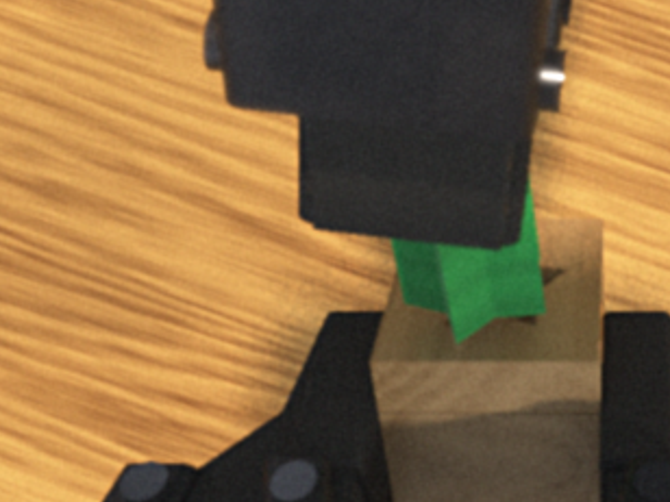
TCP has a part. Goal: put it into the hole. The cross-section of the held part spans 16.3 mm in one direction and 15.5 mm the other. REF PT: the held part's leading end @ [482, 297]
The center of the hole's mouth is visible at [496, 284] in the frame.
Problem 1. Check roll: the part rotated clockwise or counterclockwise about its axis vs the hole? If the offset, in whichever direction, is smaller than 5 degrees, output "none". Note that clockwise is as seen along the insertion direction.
Counterclockwise
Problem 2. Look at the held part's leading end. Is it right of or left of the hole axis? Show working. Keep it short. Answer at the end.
Tip at [482, 297], hole at [496, 284]
Gap along the axis ≈ 2.4 mm
Pushed straight in, it lands at [483, 313]
Its miss has a component of 15.3 px left
Scale that way ≈ 8.8 px/mm
Offset = 15.3 / 8.8 = 1.7 mm
Answer: Left
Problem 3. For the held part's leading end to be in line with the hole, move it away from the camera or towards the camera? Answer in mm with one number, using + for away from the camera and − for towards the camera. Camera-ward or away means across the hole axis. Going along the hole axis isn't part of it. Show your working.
Tip at [482, 297], hole at [496, 284]
Gap along the axis ≈ 2.4 mm
Pushed straight in, it lands at [483, 313]
Its miss has a component of 27.6 px towards the camera
Scale that way ≈ 5.75 px/mm
Offset = 27.6 / 5.75 = 4.8 mm
Answer: 4.8
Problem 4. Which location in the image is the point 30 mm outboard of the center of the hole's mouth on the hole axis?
[478, 58]
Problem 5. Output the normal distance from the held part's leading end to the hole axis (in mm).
5.1
